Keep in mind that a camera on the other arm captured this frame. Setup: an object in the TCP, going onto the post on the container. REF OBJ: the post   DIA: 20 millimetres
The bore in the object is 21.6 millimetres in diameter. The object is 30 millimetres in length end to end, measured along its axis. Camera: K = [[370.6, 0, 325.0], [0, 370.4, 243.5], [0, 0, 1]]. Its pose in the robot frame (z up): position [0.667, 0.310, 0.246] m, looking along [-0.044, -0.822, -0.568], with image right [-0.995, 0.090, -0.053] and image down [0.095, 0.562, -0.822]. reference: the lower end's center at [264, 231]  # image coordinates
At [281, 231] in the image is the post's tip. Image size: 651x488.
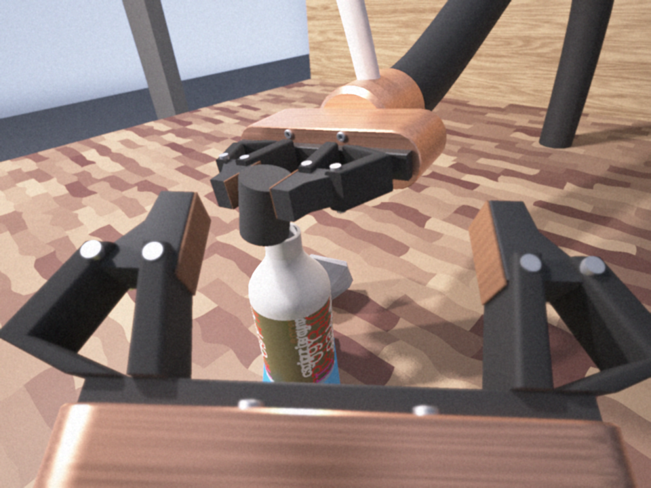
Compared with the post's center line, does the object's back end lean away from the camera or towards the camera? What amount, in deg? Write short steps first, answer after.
Lower end at [264, 231]
30 mm back along its center line: [266, 178]
If it were straight, that would be at [255, 176]
The difference has a component of 2.5 px towards the camera
At about 0.89 px/mm, that's 2.5 / 0.89 = 2.8 mm
Its back end leans asin(2.8 / 30) = 5° that way, so its lower end points away from the camera
Final answer: 5° towards
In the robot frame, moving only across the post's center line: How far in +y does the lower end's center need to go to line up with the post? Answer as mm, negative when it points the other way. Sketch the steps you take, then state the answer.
Move right ≈ 8.6 mm, along [-0.99, -0.11, 0.00]
Move away from the camera ≈ 6.3 mm, along [0.11, -0.99, 0.00]
y: 8.6 × -0.11 + 6.3 × -0.99 = -7.2 mm
Final answer: -7.2
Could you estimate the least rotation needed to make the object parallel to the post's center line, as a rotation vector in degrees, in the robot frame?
[4, 10, 0]
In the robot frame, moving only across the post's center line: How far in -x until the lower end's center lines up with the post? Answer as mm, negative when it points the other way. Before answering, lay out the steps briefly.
Move right ≈ 8.6 mm, along [-0.99, -0.11, 0.00]
Move away from the camera ≈ 6.3 mm, along [0.11, -0.99, 0.00]
x: 8.6 × -0.99 + 6.3 × 0.11 = -7.8 mm
Final answer: 7.8
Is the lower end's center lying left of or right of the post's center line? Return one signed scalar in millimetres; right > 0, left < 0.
-8.6
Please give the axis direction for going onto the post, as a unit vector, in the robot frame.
[0.00, 0.00, -1.00]
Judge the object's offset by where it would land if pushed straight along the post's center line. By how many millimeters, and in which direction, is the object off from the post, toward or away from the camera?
6.3 mm toward the camera
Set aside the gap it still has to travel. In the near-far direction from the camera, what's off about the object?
It's too near the camera.
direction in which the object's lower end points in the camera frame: [-0.13, 0.78, 0.61]
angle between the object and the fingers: 86°
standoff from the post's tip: 5.6 mm
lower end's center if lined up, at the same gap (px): [280, 222]
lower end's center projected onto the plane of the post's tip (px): [266, 240]
